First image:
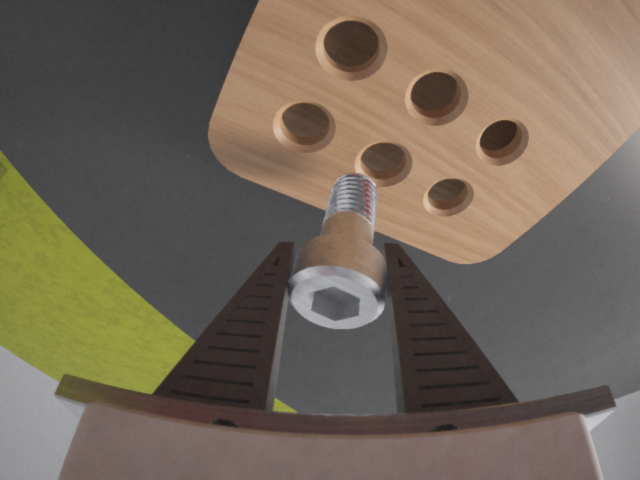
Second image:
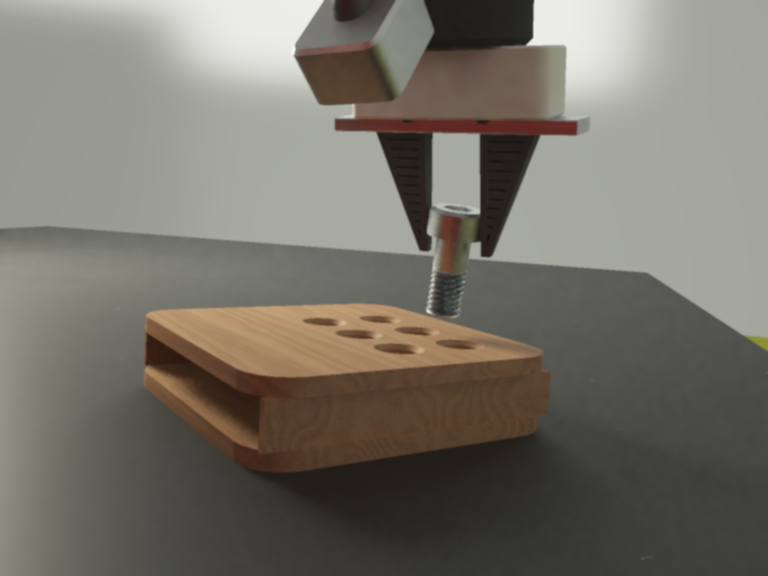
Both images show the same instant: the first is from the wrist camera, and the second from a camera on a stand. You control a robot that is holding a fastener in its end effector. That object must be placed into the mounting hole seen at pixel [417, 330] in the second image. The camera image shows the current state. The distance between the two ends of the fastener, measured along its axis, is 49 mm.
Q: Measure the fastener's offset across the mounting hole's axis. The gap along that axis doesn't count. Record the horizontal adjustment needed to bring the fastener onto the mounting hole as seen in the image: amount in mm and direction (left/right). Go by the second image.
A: 11.3 mm left
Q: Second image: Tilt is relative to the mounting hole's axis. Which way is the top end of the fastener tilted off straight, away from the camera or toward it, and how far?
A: Toward the camera, 9 degrees
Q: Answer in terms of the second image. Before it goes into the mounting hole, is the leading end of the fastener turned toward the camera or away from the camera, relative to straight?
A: away
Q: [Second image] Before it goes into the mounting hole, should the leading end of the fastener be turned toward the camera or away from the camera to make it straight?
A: toward
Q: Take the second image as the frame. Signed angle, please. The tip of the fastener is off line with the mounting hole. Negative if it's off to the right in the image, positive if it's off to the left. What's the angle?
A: 4°
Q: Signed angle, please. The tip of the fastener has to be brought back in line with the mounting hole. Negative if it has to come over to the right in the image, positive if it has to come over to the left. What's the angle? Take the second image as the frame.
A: -4°
